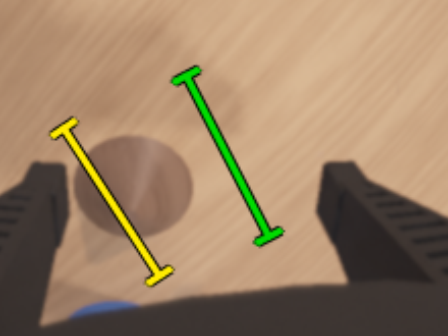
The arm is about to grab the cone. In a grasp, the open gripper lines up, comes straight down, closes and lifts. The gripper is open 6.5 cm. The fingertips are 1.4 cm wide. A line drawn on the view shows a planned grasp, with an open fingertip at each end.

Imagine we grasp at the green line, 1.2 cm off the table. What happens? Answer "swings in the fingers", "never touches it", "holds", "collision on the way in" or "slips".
never touches it
